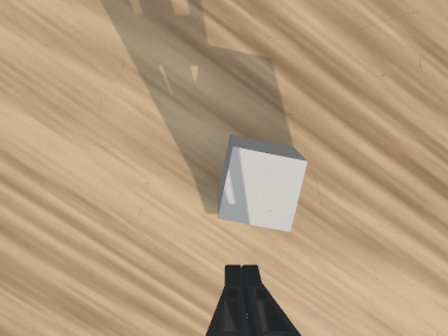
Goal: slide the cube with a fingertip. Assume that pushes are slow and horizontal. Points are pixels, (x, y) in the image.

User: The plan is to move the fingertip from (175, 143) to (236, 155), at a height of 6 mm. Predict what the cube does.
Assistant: It slides, and turns clockwise by about 10° (seen from above).
